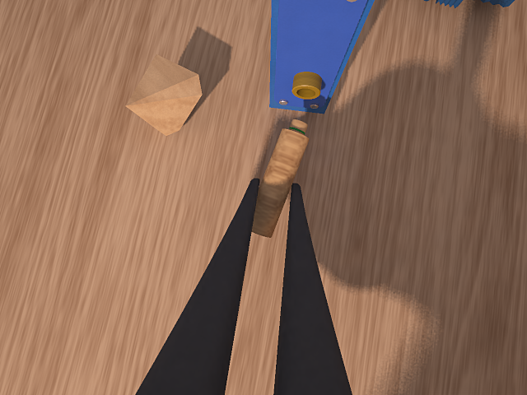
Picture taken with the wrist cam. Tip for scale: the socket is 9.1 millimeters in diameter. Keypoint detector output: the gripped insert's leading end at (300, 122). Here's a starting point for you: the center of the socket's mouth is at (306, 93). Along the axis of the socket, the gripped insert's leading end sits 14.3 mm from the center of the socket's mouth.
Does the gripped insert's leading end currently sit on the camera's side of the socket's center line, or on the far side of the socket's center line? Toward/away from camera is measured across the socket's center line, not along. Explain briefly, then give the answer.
Tip at (300, 122), socket at (306, 93)
Gap along the axis ≈ 14.3 mm
Pushed straight in, it lands at (303, 94)
Its miss has a component of 1.7 px away from the camera
Scale that way ≈ 0.99 px/mm
Offset = 1.7 / 0.99 = 1.7 mm
Final answer: Far side
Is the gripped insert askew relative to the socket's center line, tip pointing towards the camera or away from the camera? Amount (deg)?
Towards, 10°
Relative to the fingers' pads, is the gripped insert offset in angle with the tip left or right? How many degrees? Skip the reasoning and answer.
Right, 14°
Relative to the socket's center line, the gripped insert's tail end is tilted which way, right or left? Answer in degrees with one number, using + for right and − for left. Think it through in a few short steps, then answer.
Tip at (300, 122)
50 mm back along its center line: (262, 218)
If it were straight, that would be at (287, 225)
The difference has a component of 26.7 px left
At about 2.11 px/mm, that's 26.7 / 2.11 = 12.7 mm
Its tail end leans asin(12.7 / 50) = 15° that way, so its tip points right
Final answer: -15
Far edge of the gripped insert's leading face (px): (300, 124)
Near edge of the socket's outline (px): (306, 88)
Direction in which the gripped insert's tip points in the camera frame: [0.36, -0.93, -0.06]
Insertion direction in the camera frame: [0.13, -0.98, 0.14]
